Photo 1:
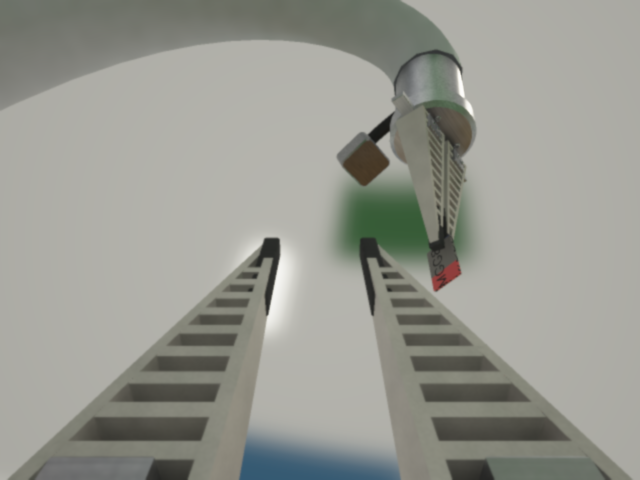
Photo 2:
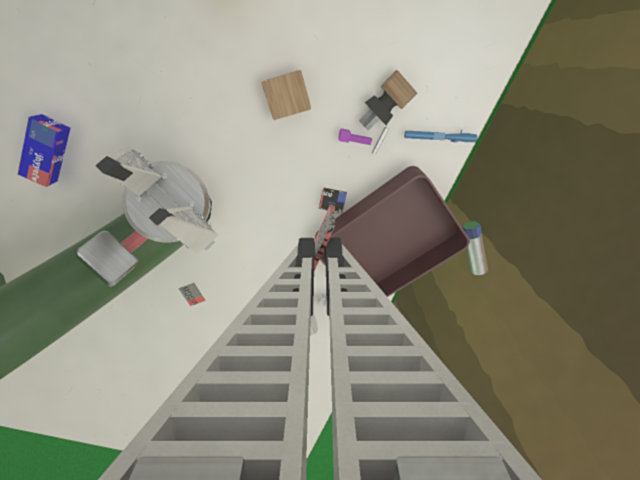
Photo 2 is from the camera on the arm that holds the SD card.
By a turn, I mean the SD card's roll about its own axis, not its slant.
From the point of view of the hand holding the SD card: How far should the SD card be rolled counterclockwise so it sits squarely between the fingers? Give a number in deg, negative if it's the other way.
22
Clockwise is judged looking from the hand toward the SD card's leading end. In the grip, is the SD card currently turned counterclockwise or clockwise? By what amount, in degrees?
clockwise, 22°
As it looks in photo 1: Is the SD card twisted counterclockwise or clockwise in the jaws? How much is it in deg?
counterclockwise, 22°
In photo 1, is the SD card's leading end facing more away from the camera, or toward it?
toward
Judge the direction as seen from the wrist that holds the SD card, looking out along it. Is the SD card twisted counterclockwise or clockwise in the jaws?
clockwise
